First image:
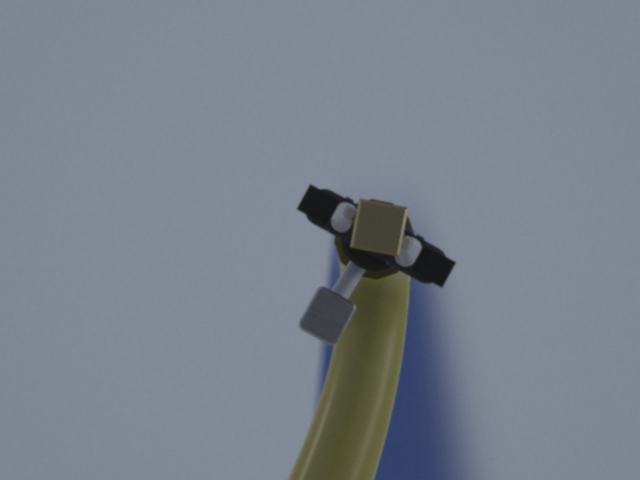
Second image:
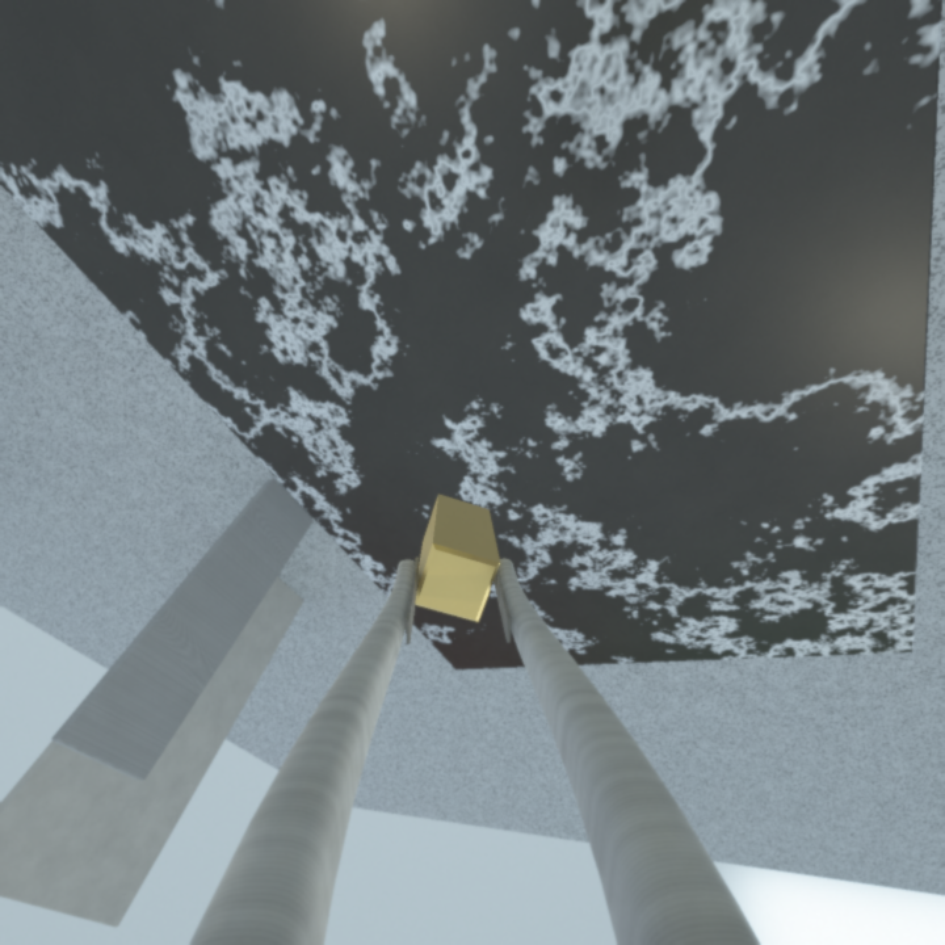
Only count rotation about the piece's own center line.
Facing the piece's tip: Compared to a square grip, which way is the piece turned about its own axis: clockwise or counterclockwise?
counterclockwise
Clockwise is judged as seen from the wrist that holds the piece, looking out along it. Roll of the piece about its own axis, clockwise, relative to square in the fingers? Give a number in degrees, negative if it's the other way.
18
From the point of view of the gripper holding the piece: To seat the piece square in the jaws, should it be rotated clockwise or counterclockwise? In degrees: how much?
18° counterclockwise
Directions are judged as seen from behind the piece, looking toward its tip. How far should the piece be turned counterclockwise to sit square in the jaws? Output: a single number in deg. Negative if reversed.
18
